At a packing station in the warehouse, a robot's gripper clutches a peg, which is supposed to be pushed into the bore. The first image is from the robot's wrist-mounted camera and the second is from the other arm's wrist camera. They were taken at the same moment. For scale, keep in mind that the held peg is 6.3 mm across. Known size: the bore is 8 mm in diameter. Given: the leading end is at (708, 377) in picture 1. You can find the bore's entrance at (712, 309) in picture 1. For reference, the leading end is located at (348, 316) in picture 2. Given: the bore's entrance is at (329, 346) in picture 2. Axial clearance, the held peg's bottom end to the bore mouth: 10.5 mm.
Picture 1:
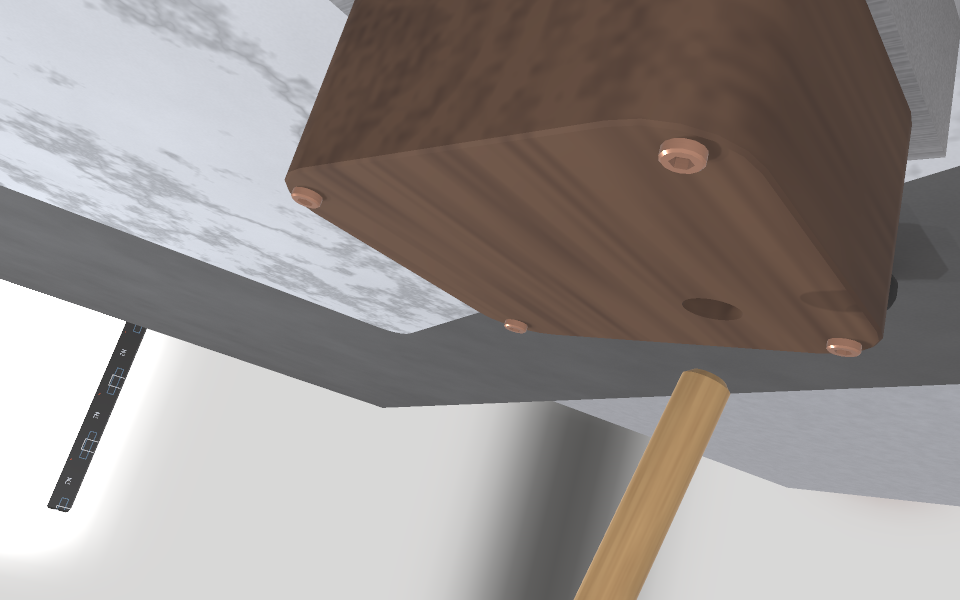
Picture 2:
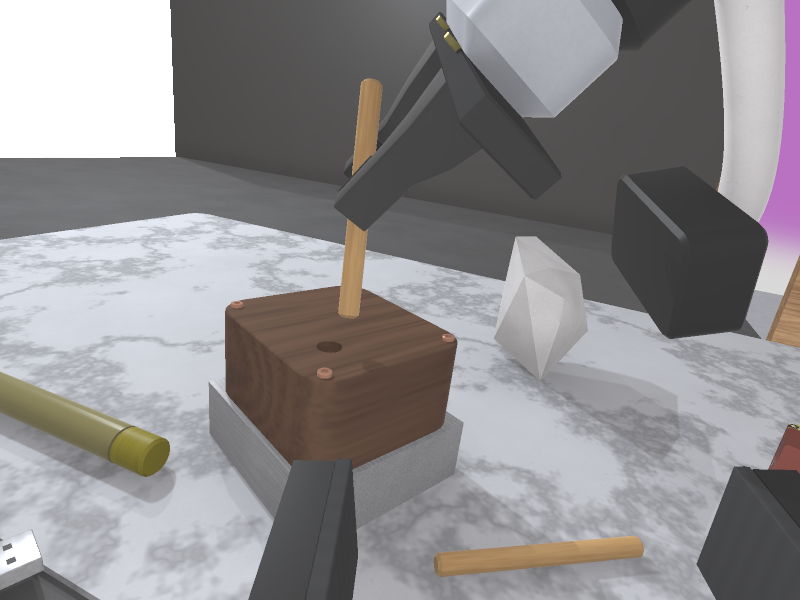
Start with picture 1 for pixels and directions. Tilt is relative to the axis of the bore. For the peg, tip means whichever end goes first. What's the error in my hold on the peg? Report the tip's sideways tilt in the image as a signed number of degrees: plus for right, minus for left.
12°
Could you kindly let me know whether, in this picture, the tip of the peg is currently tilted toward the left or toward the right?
The tip is tilted toward the right.
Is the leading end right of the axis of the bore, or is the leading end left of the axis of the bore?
right
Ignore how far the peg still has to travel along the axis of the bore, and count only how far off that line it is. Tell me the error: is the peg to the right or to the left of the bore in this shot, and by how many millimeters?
To the right, 1.3 millimeters
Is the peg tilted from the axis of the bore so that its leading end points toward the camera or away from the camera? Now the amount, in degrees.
away, 3°
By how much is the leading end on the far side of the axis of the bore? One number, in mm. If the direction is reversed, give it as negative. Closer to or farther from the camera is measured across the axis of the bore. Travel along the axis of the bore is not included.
-4.8
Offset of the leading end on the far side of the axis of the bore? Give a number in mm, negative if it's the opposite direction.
-4.8
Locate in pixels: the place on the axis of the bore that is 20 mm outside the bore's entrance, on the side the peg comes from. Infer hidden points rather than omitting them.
(682, 454)
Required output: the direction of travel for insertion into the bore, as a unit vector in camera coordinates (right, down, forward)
[0.28, -0.92, 0.27]
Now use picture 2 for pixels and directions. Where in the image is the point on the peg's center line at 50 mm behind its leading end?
(365, 147)
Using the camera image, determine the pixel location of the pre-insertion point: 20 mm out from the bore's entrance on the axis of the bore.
(334, 285)
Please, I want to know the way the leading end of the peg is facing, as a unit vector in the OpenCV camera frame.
[-0.11, 0.99, 0.11]
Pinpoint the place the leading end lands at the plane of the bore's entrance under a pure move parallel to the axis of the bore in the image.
(345, 348)
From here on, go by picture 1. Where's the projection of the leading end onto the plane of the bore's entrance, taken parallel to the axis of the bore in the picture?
(724, 299)
